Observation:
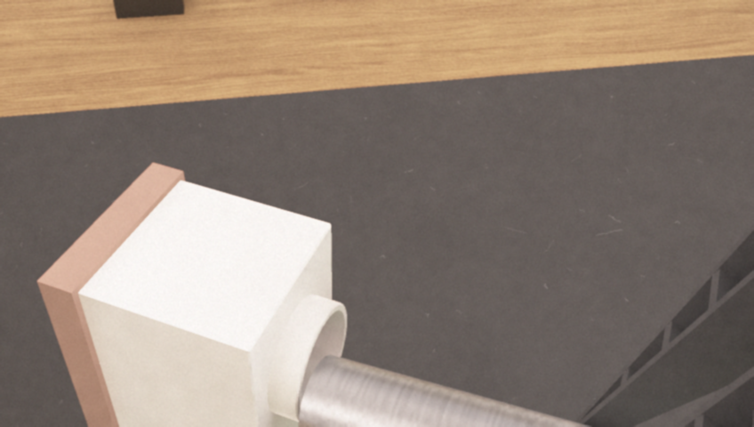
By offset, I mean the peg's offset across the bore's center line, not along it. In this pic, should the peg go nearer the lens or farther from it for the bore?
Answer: Farther
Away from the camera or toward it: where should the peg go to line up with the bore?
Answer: Away from it
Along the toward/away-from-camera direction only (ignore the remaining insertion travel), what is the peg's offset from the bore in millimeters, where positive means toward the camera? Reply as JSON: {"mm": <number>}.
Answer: {"mm": 1.9}
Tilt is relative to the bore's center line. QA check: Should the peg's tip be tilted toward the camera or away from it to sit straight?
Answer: The tip should be tilted 5° toward the camera.
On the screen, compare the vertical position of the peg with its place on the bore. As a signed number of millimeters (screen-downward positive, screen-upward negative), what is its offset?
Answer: +9.2 mm
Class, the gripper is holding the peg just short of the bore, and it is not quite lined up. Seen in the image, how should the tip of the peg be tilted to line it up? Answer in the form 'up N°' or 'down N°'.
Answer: up 3°
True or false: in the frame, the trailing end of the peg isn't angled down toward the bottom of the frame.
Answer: True
